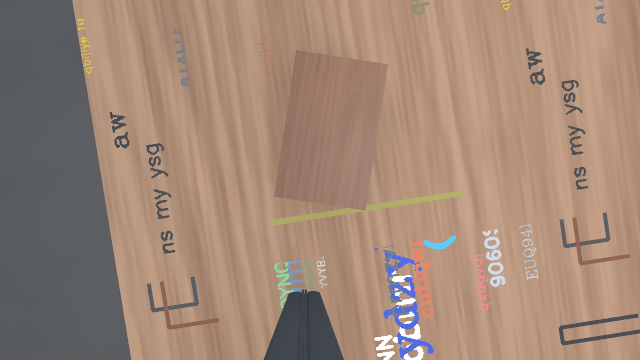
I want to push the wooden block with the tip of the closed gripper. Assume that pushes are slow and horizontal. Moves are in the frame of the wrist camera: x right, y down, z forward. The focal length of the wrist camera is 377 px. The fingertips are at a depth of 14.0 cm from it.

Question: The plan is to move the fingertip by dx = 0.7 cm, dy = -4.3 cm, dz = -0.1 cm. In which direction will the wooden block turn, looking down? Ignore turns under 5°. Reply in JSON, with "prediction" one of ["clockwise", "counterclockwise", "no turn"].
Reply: {"prediction": "no turn"}
